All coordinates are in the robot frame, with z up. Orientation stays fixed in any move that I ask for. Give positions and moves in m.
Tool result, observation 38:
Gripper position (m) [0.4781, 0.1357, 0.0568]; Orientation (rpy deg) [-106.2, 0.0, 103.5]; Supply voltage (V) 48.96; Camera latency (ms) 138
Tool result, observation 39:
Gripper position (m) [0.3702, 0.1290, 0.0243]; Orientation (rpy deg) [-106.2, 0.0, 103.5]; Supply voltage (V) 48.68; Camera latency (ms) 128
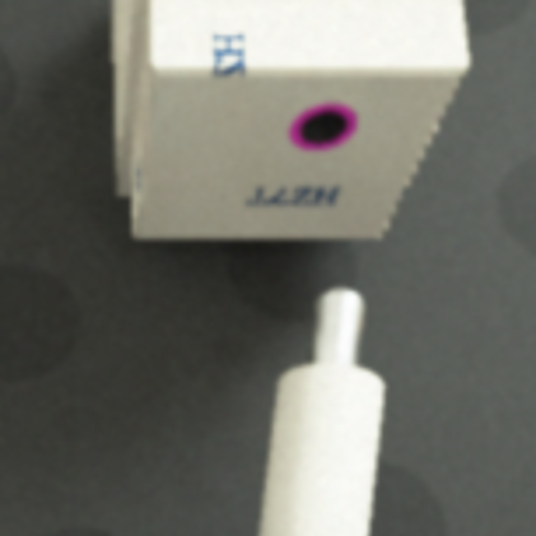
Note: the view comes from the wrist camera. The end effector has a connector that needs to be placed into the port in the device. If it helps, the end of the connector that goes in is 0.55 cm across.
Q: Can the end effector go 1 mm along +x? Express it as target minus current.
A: [0.0010, 0.0000, 0.0000]
